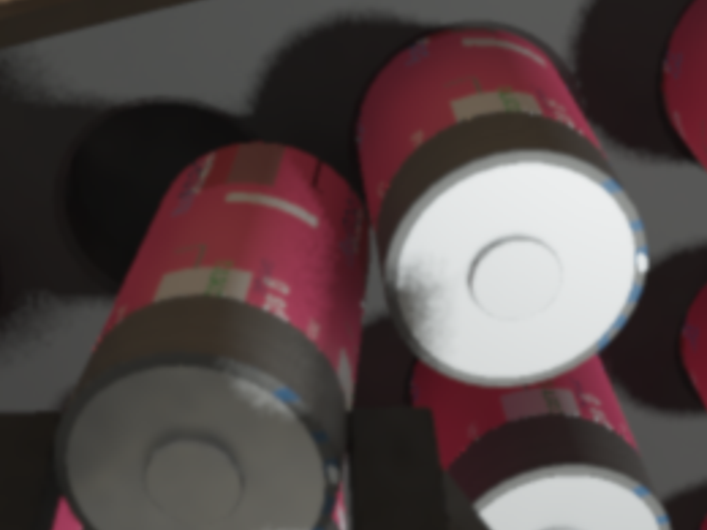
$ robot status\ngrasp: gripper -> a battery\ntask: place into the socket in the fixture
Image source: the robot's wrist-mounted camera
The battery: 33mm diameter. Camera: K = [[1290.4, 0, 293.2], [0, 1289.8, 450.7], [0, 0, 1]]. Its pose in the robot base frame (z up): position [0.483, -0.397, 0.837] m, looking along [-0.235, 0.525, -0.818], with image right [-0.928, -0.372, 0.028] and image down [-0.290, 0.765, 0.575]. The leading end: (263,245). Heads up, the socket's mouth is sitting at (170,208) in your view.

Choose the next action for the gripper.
Swing the battery's back end 8 degrees right, pivoting on its leading end. Move the battery 14.8 mm left. Then guide it straight in.

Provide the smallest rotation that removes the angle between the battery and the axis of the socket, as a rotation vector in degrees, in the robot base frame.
[3, -7, 0]

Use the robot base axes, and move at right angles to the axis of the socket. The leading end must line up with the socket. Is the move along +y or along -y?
+y

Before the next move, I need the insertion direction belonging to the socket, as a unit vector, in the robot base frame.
[0.00, 0.00, -1.00]

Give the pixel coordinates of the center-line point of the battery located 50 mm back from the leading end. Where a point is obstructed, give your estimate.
(210,425)

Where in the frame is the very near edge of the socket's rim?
(172,105)

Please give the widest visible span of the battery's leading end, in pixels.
216 px

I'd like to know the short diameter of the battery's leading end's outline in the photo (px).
194 px

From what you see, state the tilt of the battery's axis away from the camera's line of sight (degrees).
27 degrees

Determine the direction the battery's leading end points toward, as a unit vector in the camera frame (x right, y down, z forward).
[0.11, -0.57, 0.82]

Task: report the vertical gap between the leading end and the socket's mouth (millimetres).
10.4 mm

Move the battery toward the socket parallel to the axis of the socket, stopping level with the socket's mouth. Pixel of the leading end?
(263,216)

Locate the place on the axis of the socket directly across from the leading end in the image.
(166,237)
